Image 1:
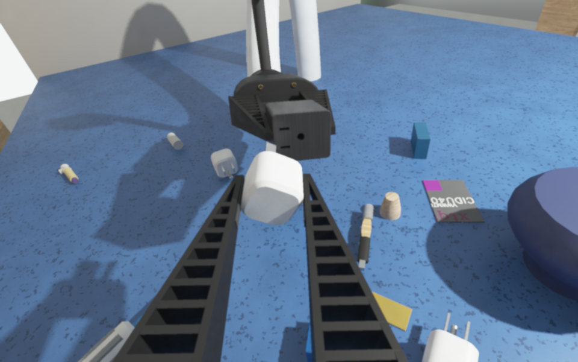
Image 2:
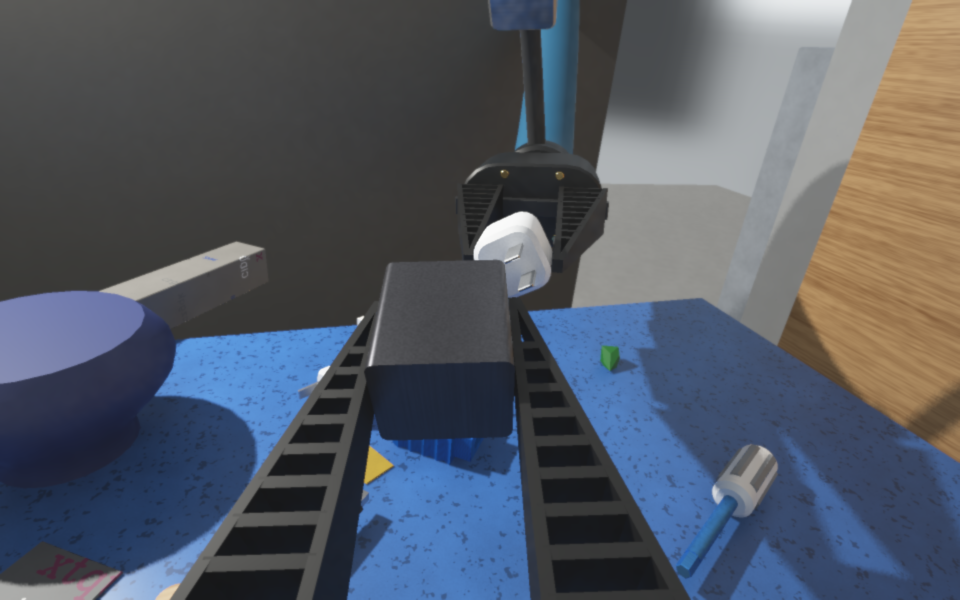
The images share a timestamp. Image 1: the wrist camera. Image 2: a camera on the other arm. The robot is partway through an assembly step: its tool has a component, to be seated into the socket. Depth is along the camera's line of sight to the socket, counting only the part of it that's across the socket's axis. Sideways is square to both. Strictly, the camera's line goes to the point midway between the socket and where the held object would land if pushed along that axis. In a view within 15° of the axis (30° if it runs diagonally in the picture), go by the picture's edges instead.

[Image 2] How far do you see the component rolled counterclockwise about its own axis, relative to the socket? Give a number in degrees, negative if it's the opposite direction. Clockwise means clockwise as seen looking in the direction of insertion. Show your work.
Across its leading end, its midline runs from (488, 286) to (526, 271)
Matched to the socket, that would run from (486, 277) to (528, 280)
So it's rolled about 27° clockwise
Answer: -27

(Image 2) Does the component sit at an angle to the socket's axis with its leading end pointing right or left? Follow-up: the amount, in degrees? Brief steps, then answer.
Leading end at (506, 279)
30 mm back along its center line: (514, 255)
If it were straight, that would be at (502, 236)
The difference has a component of 11.2 px right
At about 2.28 px/mm, that's 11.2 / 2.28 = 4.9 mm
Its back end leans asin(4.9 / 30) = 9° that way, so its leading end points left
Answer: 9° left

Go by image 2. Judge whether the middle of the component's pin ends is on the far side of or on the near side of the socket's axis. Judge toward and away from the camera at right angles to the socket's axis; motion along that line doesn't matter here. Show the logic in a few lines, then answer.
Image 2: leading end at (506, 279), socket at (468, 297)
Image 1: leading end at (274, 154), socket at (292, 137)
Let g be the gap along the axis, d the offset away from image 2's camera, and s the offset to the right in image 2
s ≈ 14.6 mm
In image 2 it looks 7.0 mm out along the axis: 0.64 g - 0.76 d + 0.05 s = 7.0
In image 1 it looks 2.5 mm out along the axis: 0.32 g + 0.81 d - 0.5 s = 2.5
Solving: g = 16.4 mm, d = 5.6 mm
Answer: Far side

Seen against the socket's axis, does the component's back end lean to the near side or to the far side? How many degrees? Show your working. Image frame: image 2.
Leading end at (506, 279)
30 mm back along its center line: (514, 255)
If it were straight, that would be at (502, 236)
The difference has a component of 17.2 px to the far side
At about 1.89 px/mm, that's 17.2 / 1.89 = 9.1 mm
Its back end leans asin(9.1 / 30) = 18° that way, so its leading end points to the near side
Answer: 18° to the far side

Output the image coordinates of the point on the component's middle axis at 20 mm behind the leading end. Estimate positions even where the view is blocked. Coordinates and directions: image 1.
(273, 175)

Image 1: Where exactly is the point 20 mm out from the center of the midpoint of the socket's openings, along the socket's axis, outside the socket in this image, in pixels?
(298, 146)

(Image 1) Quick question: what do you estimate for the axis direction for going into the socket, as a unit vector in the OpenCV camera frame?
[-0.18, -0.38, 0.91]

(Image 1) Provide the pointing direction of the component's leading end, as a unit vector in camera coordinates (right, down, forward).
[-0.01, -0.65, 0.76]

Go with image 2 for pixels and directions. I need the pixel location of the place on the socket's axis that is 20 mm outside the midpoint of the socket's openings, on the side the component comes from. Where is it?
(468, 264)

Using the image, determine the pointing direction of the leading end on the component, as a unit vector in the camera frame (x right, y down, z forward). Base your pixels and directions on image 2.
[-0.15, 0.37, -0.92]

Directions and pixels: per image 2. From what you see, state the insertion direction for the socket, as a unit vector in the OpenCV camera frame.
[0.03, 0.63, -0.77]

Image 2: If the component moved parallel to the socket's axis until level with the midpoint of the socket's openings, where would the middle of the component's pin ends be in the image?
(509, 307)

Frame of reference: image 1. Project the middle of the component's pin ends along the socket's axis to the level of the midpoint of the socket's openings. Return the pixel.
(271, 147)

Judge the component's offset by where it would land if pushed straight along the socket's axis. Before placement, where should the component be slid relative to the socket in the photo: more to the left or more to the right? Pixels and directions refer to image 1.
It should be slid more to the right.

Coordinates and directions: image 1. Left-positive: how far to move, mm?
-15.6 mm
